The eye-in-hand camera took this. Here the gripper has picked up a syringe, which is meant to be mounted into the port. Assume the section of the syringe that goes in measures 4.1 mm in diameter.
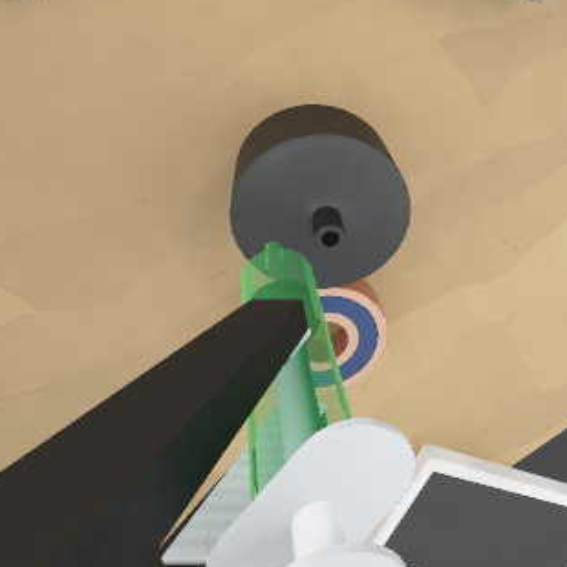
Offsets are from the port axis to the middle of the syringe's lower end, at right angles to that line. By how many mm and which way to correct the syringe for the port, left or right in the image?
13.2 mm right
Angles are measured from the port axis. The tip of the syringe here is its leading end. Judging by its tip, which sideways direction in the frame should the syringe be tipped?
Right
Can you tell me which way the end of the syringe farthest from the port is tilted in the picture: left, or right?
Right
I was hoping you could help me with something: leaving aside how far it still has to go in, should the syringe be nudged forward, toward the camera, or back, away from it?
back
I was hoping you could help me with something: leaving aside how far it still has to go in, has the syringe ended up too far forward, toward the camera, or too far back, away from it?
forward
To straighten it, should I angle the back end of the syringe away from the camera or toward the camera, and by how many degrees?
Away from the camera, 2 degrees
